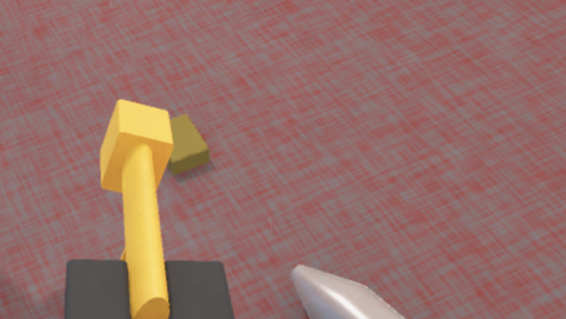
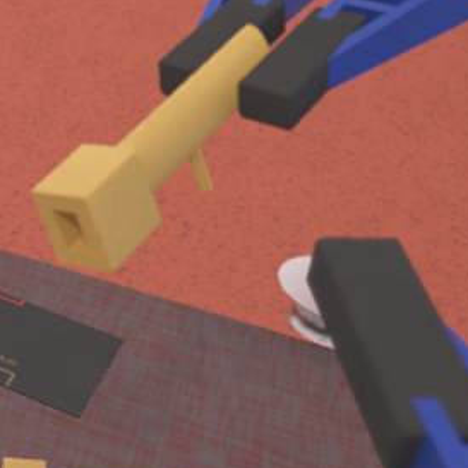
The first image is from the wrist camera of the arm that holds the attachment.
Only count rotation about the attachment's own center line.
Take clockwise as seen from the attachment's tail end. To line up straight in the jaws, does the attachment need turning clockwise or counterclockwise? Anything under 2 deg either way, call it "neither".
Counterclockwise

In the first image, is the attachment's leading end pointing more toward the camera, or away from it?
Away
